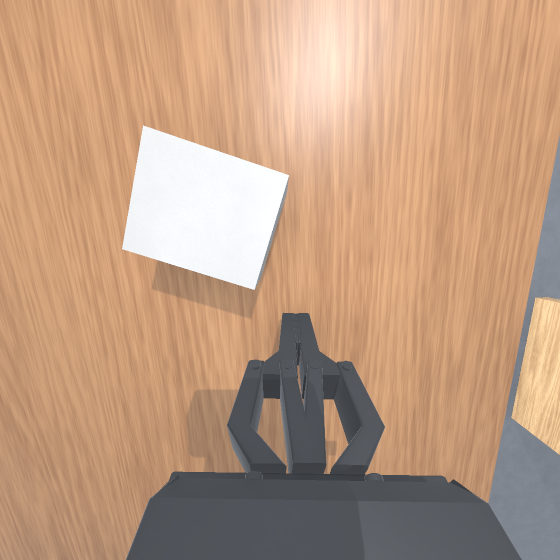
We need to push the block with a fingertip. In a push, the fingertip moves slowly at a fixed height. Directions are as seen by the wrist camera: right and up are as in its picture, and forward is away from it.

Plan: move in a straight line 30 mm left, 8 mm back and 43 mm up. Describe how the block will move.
It slides along with almost no turn.
